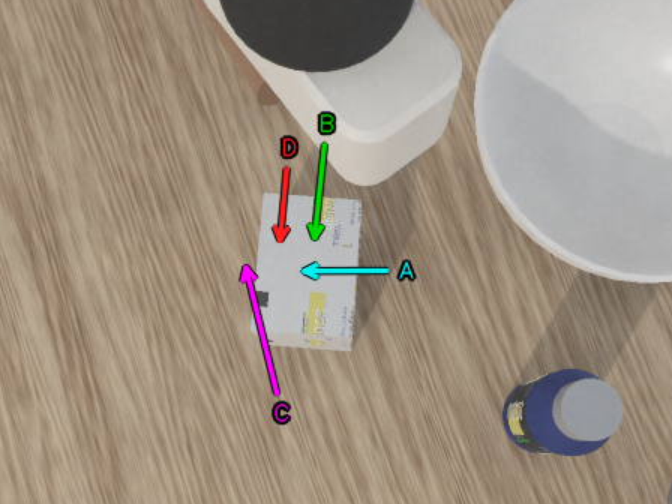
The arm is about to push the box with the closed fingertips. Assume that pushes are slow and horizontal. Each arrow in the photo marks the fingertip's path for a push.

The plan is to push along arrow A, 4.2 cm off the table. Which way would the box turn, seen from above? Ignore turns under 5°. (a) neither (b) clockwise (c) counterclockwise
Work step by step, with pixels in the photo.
The push goes from [386, 270] to [304, 271].
In the photo, it goes mostly left.
The center of mass is at [310, 276]. Projected to the push's height, it's at [308, 271].
The push's line passes through the center of mass.
Pushing left, through the center of mass, slides it with almost no turn.
Answer: a
